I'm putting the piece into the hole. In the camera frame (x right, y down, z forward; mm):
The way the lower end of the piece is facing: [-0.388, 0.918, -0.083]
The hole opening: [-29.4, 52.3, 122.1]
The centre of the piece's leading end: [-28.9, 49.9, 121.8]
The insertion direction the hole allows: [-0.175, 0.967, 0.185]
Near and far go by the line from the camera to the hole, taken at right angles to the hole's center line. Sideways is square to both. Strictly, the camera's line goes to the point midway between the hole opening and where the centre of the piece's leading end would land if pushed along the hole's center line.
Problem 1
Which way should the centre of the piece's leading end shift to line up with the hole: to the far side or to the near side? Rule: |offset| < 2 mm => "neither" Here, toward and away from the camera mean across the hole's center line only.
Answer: neither
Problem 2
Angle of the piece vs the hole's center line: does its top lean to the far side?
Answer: yes
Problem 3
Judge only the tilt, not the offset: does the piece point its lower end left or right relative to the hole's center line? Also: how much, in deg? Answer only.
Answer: 15° left
